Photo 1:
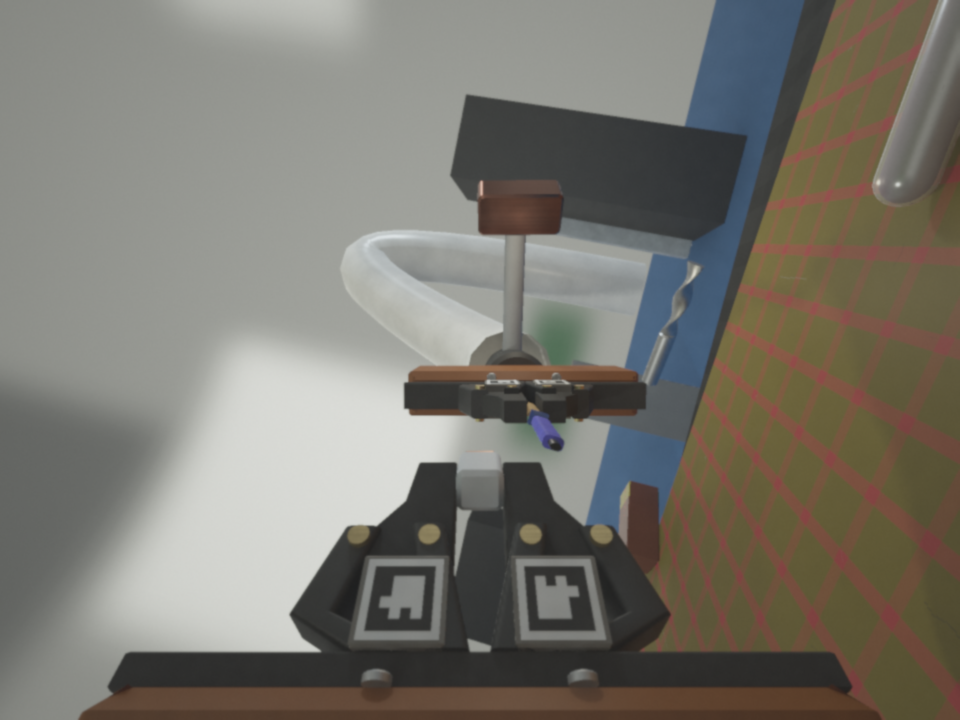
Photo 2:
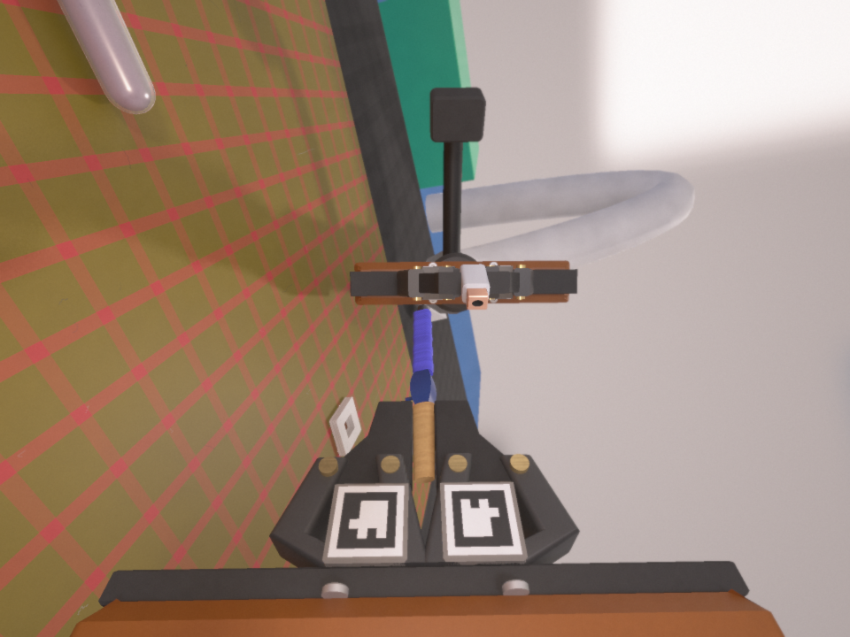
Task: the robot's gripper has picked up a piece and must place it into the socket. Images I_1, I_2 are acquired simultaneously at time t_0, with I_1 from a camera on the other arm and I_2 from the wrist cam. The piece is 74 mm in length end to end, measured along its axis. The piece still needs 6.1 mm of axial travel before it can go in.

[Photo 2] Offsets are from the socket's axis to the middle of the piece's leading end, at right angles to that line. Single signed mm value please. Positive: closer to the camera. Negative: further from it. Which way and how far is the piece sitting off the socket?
5.7
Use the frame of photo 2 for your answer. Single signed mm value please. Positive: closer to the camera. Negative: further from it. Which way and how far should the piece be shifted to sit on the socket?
-5.7
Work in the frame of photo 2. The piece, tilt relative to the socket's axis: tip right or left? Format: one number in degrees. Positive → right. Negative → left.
0.0
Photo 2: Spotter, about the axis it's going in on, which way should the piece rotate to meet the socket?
Clockwise
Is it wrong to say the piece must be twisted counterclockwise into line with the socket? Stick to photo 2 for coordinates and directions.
Yes
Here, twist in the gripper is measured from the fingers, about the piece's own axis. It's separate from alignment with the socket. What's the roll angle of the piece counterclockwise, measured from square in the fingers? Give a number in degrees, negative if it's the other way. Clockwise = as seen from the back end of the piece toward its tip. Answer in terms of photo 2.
17.2
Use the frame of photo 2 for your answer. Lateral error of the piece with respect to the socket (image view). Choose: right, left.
Left
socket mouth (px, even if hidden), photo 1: (479, 462)
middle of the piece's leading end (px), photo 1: (555, 447)
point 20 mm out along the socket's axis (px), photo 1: (479, 445)
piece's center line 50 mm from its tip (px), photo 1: (535, 415)
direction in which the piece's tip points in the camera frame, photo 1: [0.00, 0.07, -1.00]
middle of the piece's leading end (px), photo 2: (422, 307)
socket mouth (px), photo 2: (477, 303)
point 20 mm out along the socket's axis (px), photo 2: (483, 335)
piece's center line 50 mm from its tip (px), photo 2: (423, 406)
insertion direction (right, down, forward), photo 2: [-0.01, -0.63, 0.78]
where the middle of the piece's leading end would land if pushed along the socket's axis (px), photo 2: (422, 298)
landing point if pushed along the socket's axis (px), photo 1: (559, 452)
